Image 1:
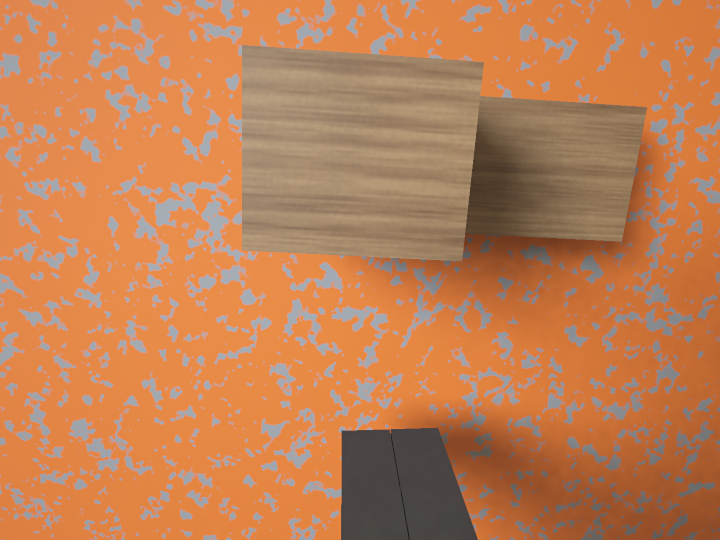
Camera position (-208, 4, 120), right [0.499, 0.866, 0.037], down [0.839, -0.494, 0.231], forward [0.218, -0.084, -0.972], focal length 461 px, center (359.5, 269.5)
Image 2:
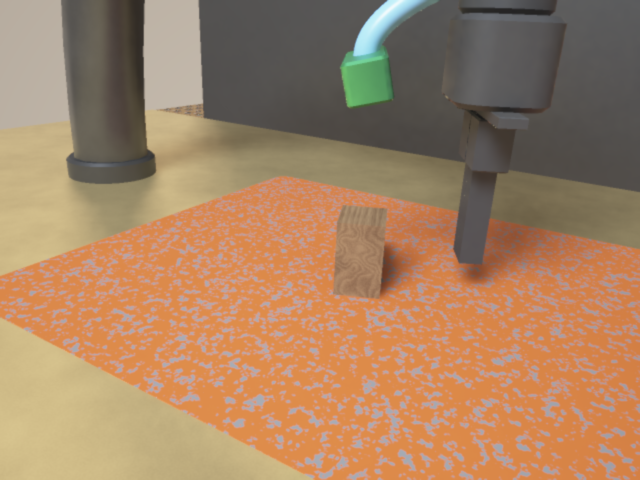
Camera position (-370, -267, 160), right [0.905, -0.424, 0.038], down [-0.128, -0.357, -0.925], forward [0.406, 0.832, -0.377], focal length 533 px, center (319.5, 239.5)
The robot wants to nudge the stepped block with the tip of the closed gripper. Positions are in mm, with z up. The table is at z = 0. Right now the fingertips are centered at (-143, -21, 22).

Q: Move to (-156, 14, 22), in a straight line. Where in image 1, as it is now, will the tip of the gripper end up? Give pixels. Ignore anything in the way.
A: (493, 341)

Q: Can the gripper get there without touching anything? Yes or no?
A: Yes

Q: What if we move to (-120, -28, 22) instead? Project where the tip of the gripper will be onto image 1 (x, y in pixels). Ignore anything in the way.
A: (409, 536)

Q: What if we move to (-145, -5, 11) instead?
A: (434, 397)
